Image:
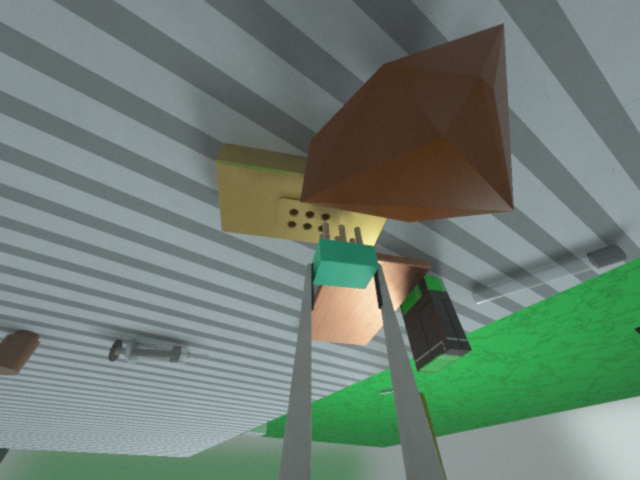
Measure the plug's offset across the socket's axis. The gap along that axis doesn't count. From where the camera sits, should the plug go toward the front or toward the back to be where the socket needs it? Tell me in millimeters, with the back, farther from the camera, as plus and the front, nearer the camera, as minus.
-3.5 mm

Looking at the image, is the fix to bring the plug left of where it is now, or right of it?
The fix is to bring it left.

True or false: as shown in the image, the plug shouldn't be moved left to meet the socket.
False

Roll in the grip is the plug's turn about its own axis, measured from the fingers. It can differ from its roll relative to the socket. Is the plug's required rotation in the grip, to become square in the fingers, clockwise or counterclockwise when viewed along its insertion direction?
Counterclockwise

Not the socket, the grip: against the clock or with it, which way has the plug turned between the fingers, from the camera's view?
with
